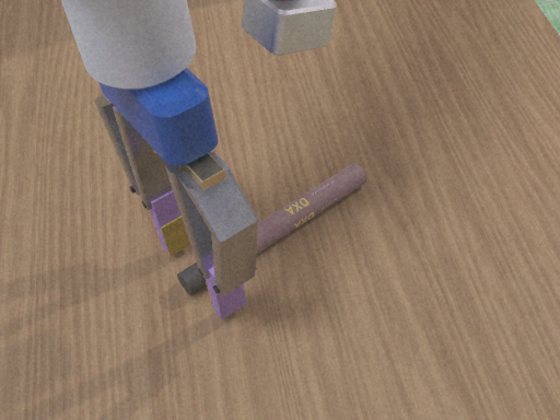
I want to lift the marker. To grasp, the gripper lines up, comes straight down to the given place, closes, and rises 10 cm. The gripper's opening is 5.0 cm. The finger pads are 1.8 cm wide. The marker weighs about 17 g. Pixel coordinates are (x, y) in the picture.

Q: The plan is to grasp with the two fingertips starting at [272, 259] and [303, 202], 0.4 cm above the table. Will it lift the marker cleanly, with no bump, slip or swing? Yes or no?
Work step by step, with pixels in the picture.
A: Way in: a finger hits the marker at [313, 194].
Answer: No
